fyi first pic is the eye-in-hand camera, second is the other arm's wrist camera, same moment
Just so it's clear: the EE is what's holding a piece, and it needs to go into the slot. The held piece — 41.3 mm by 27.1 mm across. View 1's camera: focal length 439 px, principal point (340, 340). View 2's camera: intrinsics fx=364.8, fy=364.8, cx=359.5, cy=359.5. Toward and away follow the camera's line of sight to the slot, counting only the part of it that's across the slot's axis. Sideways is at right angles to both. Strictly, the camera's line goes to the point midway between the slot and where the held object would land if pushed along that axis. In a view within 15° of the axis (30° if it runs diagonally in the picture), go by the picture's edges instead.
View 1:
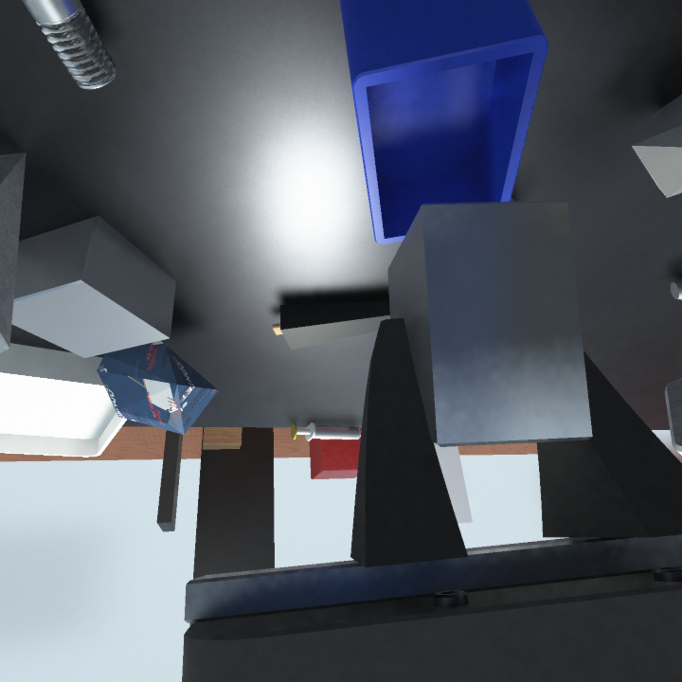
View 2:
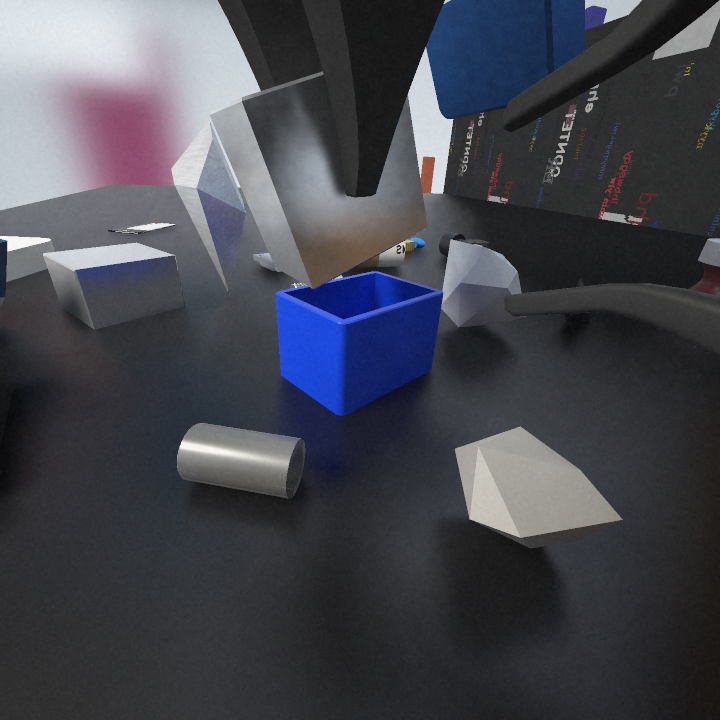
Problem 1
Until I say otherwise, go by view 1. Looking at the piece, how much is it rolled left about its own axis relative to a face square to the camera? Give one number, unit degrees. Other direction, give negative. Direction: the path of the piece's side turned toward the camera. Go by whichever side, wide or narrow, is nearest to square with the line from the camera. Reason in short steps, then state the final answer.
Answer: Across its leading end, its midline runs from (403, 241) to (514, 238)
Square to the camera, that would run from (403, 247) to (520, 231)
So it's rolled about 19° right
Answer: -19

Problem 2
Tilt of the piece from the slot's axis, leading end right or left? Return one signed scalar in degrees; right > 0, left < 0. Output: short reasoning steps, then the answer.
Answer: Leading end at (459, 239)
30 mm back along its center line: (469, 370)
If it were straight, that would be at (489, 358)
The difference has a component of 23.4 px left
At about 4.96 px/mm, that's 23.4 / 4.96 = 4.7 mm
Its tail end leans asin(4.7 / 30) = 9° that way, so its leading end points right
Answer: 9

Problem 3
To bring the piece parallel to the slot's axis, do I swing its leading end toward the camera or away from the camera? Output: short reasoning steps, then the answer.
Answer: If it were straight, the piece would be seen about 53° from end-on
It's seen about 72° from end-on
Its tail end leans 72 - 53 = 19° away from the camera, so its leading end points toward the camera
Answer: away

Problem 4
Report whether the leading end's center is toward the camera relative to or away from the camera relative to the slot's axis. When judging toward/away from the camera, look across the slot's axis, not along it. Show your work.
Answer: View 1: leading end at (459, 239), slot at (443, 165)
View 2: leading end at (349, 250), slot at (362, 291)
Let g be the gap along the axis, d the offset away from view 1's camera, and s the offset to the right in view 1
s ≈ -0.4 mm
In view 1 it looks 16.6 mm out along the axis: 0.7 g + 0.71 d = 16.6
In view 2 it looks 12.7 mm out along the axis: 0.95 g - 0.25 d - 0.16 s = 12.7
Solving: g = 15.4 mm, d = 8.2 mm
Answer: away

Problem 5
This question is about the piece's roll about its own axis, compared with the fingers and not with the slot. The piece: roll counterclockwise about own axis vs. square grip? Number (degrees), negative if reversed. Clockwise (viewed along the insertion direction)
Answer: 1

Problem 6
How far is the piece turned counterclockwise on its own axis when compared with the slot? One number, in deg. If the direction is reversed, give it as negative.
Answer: -11

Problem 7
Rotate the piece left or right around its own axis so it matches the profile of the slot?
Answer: left
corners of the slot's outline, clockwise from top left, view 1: (365, 87), (533, 51), (496, 220), (384, 239)
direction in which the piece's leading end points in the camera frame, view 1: [-0.04, -0.99, 0.12]
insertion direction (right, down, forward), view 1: [-0.08, -0.89, 0.45]
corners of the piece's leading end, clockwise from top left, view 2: (278, 269), (376, 220), (425, 229), (314, 289)
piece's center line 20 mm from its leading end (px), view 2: (330, 183)
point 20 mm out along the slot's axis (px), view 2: (365, 231)
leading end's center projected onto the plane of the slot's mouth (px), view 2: (348, 297)
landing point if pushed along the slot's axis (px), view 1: (447, 190)
